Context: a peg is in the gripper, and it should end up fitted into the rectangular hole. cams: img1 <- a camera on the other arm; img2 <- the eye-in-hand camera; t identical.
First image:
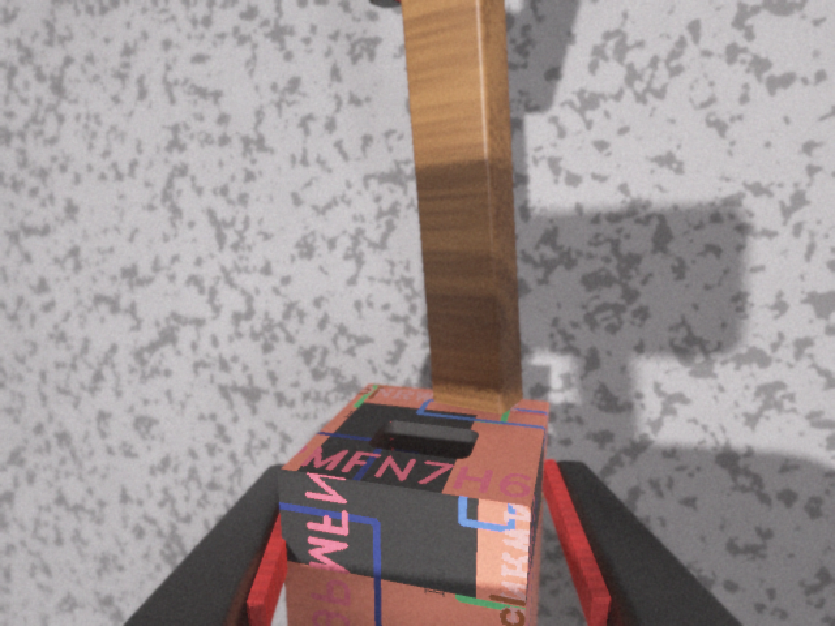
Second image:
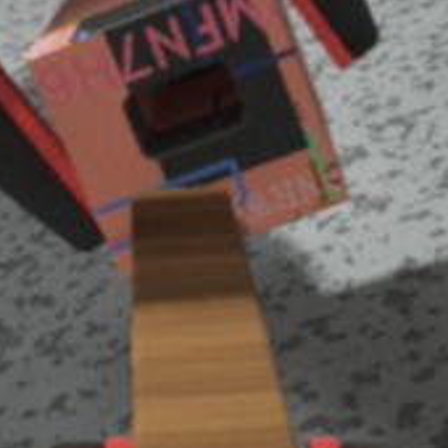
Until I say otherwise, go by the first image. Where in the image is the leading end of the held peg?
(477, 399)
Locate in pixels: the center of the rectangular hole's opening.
(424, 438)
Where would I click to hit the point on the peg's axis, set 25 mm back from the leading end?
(468, 255)
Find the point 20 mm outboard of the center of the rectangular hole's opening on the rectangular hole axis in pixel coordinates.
(424, 313)
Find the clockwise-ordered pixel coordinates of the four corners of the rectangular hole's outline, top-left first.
(386, 419), (480, 430), (468, 460), (364, 446)
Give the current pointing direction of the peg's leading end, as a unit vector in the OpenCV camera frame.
[0.08, 0.97, 0.22]
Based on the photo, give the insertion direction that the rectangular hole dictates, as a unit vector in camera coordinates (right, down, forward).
[0.00, 0.97, 0.24]
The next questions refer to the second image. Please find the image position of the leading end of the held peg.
(181, 216)
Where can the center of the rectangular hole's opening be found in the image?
(184, 112)
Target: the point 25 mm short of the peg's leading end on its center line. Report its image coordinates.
(190, 284)
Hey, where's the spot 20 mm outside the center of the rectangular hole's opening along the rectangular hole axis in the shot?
(179, 157)
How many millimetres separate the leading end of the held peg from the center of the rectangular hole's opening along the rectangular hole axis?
1.8 mm
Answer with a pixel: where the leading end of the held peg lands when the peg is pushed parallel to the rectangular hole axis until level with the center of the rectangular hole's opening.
(181, 211)
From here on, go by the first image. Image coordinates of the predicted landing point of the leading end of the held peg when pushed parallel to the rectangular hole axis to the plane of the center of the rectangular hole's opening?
(477, 409)
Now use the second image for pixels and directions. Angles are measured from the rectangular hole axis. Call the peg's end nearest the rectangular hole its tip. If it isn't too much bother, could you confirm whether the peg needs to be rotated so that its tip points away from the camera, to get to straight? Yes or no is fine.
No
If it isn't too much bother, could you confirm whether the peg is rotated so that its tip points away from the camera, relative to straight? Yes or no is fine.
Yes
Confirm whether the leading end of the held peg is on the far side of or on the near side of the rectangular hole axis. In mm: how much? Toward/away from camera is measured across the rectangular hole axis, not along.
Far side, 14.6 mm
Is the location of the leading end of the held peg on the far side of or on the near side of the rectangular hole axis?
Far side
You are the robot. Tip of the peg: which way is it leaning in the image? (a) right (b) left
b
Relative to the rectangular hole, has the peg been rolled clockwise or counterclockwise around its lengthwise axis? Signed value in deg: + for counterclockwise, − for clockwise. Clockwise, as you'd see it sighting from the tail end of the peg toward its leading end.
-19
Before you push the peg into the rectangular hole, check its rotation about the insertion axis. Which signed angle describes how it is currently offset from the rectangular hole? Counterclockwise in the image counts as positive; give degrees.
-19°
